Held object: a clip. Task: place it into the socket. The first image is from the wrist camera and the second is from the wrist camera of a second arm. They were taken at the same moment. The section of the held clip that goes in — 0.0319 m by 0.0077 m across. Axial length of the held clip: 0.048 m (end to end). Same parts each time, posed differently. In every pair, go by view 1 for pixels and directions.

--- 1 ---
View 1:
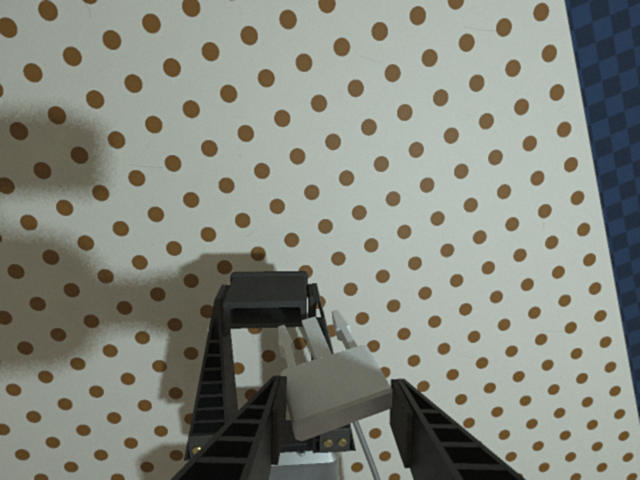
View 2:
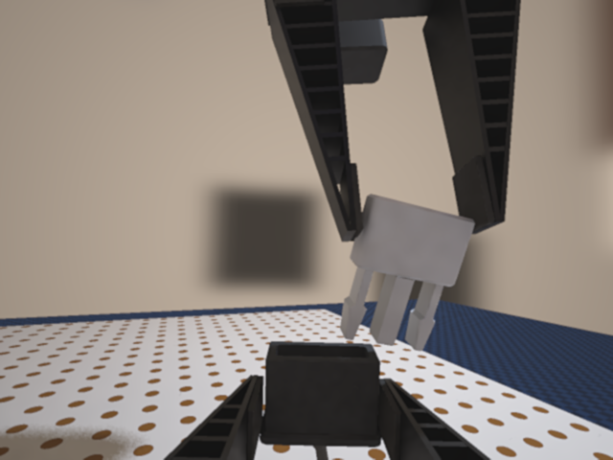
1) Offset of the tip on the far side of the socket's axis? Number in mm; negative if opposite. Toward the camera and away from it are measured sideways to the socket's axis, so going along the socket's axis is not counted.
0.9
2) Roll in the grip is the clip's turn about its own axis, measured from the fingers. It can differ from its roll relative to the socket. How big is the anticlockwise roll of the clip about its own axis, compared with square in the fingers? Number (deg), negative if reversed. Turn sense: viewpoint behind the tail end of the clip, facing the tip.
7.6
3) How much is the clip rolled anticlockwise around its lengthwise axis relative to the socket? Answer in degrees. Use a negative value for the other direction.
8.5
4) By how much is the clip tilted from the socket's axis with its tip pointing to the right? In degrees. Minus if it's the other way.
-12.6
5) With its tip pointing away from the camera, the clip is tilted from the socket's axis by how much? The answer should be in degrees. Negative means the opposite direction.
-4.0
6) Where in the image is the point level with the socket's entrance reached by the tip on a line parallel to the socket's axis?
(308, 317)

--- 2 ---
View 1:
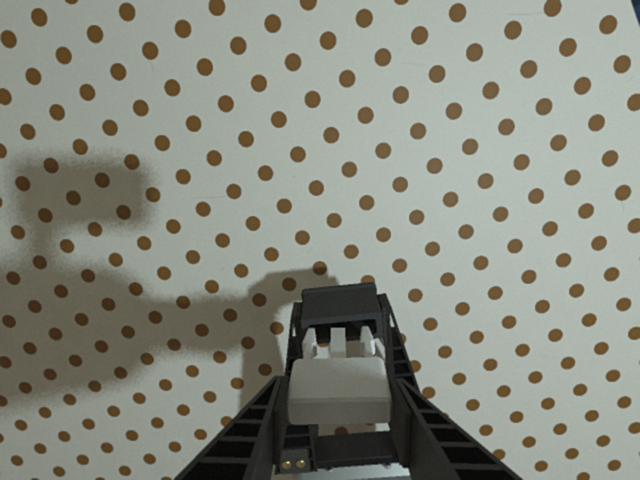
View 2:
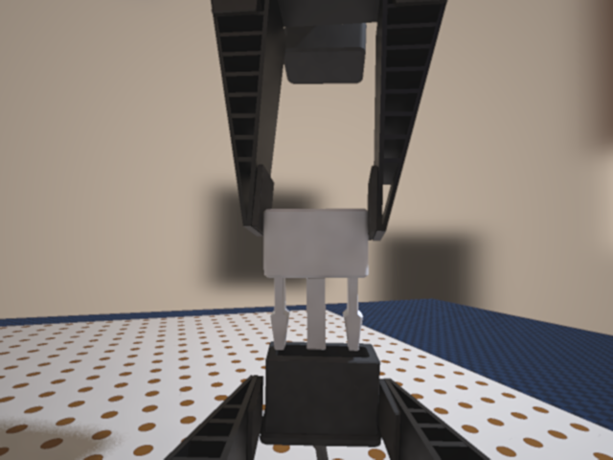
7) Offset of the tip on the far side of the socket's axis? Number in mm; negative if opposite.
1.1
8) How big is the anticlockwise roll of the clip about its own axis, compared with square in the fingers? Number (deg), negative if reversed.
5.0
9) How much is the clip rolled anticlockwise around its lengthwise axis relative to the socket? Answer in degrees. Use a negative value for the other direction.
-2.9
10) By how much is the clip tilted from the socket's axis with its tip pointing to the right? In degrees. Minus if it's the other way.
2.0
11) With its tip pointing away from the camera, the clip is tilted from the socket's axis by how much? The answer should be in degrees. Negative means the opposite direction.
4.4
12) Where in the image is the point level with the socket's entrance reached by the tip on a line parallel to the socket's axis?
(338, 331)
